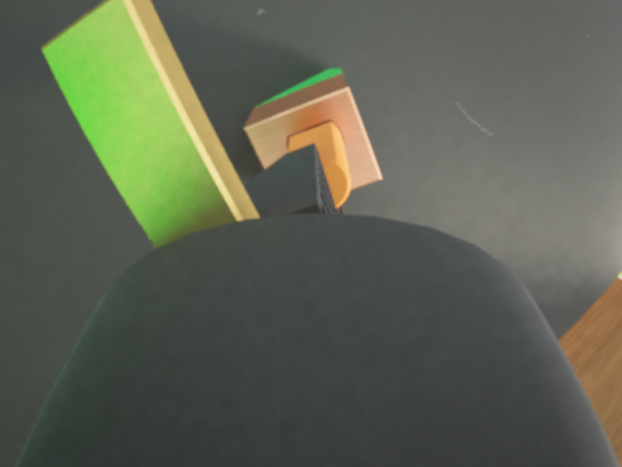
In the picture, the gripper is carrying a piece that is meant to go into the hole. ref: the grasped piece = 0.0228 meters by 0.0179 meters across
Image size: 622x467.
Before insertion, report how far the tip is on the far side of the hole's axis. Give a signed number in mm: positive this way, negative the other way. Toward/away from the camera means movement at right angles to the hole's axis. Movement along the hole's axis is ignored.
-1
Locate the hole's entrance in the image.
[314, 143]
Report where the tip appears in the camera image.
[315, 141]
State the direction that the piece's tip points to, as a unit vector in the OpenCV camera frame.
[0.01, -0.46, 0.89]
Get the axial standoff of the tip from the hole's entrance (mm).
1 mm
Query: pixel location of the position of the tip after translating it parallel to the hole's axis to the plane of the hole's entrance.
[315, 141]
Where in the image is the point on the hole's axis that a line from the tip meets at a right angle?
[314, 144]
